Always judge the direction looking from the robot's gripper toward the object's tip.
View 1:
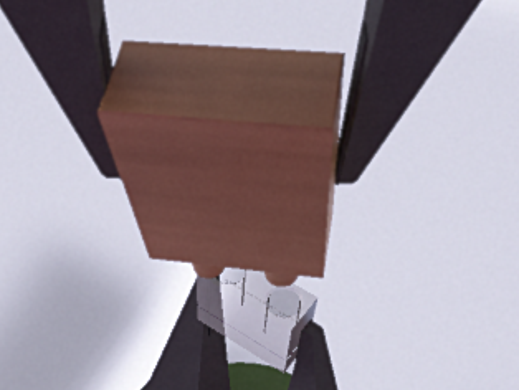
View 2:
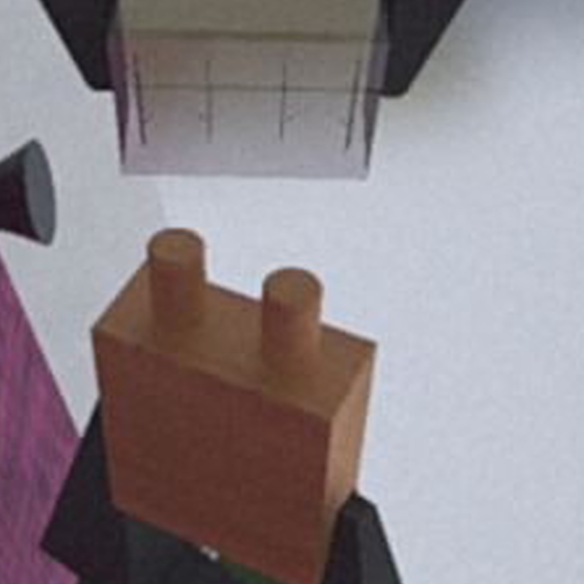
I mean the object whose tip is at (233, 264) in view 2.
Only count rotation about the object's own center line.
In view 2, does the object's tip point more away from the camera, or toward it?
Toward
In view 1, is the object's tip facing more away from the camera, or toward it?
Away
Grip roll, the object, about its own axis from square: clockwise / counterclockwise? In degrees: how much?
Clockwise, 9 degrees
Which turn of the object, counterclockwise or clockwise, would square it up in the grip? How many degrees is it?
Counterclockwise, 9 degrees
